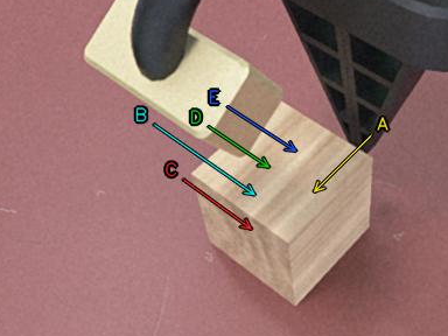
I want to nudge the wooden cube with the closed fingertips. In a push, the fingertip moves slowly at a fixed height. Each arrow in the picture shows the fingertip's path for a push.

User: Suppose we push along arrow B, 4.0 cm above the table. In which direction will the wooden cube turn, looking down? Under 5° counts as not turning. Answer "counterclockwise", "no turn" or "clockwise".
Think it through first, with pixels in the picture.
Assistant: The push goes from (154, 124) to (254, 194).
In the picture, it goes mostly right.
The center of mass is at (286, 202). Projected to the push's height, it's at (284, 182).
The push's line passes below the center of mass.
Pushing right, below the center of mass, turns it counterclockwise.
Answer: counterclockwise
